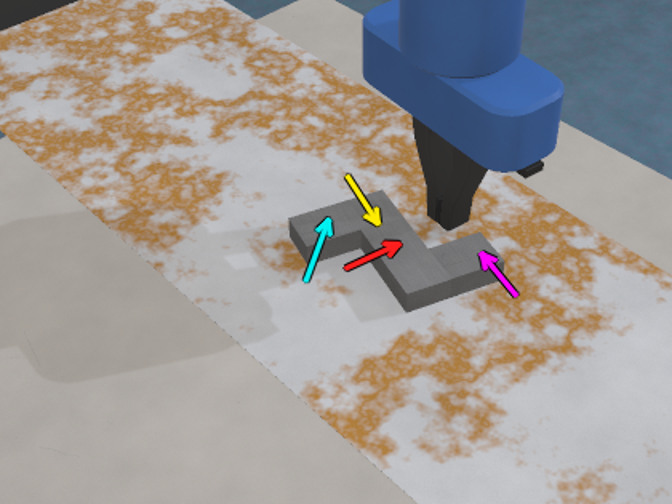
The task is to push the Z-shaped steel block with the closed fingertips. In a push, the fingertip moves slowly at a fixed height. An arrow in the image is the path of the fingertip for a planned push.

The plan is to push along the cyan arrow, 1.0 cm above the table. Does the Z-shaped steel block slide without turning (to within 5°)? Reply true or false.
false
